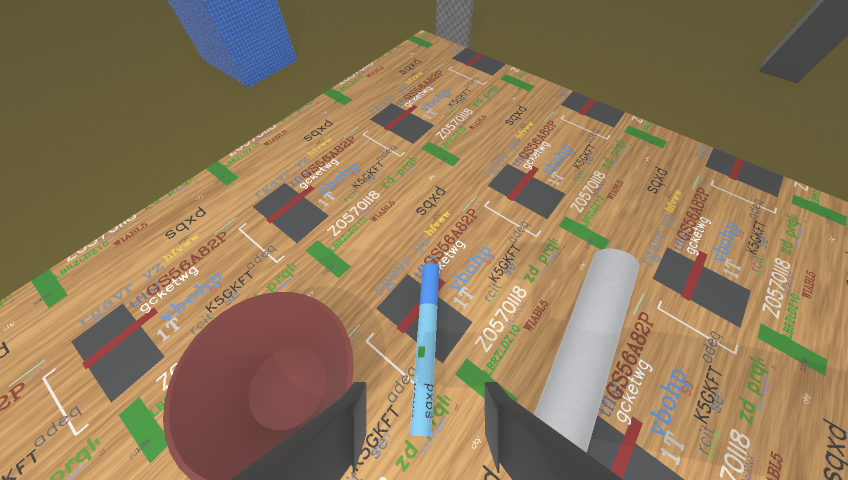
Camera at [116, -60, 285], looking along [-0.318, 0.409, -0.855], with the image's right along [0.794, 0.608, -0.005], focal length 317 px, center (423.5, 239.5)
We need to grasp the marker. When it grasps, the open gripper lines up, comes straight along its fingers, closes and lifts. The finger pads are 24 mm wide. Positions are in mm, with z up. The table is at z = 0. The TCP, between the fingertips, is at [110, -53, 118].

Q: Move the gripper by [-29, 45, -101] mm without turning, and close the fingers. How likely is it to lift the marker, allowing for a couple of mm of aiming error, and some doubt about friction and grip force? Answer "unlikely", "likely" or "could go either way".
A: could go either way

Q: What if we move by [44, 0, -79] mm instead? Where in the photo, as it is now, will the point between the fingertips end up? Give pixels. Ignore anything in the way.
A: [481, 463]

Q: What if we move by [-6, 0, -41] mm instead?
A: [417, 405]

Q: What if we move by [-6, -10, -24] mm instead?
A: [404, 419]

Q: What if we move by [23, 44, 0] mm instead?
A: [516, 360]
